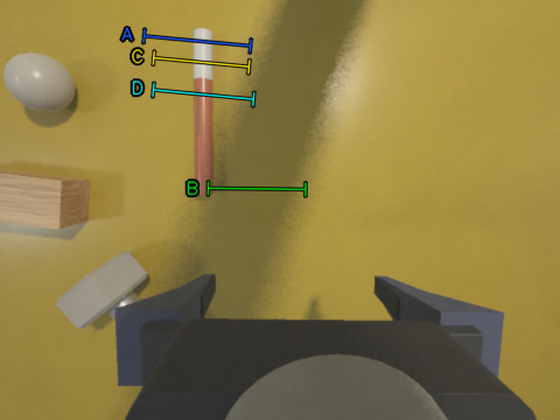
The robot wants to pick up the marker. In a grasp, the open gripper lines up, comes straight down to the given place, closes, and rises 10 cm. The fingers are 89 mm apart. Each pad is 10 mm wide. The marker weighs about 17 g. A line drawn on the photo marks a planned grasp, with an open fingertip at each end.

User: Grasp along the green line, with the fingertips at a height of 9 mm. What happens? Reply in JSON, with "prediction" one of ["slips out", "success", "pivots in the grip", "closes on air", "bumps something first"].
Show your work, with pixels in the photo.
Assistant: Open fingertips: [208, 188] and [305, 189]
Way in: a finger hits the marker at [201, 193].
Answer: {"prediction": "bumps something first"}
